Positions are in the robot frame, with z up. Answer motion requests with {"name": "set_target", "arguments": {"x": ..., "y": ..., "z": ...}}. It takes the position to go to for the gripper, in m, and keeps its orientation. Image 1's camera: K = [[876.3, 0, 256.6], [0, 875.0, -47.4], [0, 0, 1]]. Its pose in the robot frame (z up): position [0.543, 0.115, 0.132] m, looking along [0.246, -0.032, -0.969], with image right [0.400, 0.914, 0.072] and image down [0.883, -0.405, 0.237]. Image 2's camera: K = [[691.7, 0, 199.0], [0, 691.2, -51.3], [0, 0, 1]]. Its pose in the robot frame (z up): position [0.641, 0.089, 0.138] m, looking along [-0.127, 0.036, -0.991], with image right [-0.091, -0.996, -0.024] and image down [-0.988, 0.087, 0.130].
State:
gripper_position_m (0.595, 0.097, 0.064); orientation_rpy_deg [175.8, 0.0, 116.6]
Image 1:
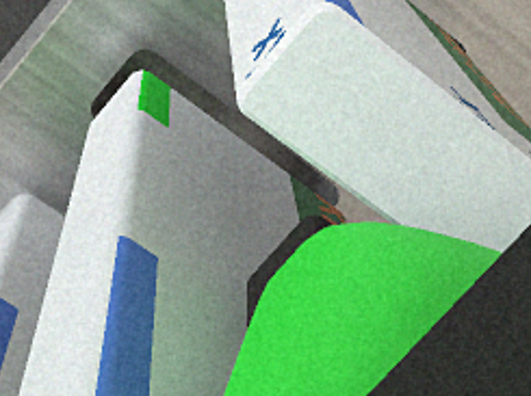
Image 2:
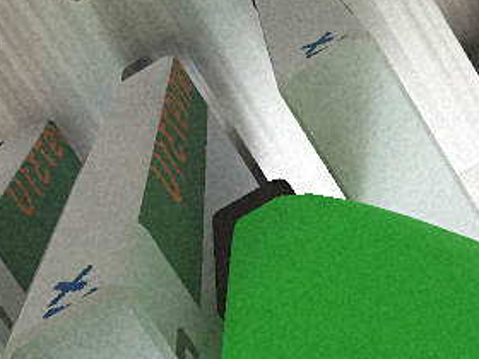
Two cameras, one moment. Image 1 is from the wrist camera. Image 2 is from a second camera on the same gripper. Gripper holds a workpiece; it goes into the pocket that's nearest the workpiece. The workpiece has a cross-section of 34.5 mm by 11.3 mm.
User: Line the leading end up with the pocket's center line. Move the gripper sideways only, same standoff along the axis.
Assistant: {"name": "set_target", "arguments": {"x": 0.595, "y": 0.097, "z": 0.064}}
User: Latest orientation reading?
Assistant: [175.8, 0.0, 116.6]
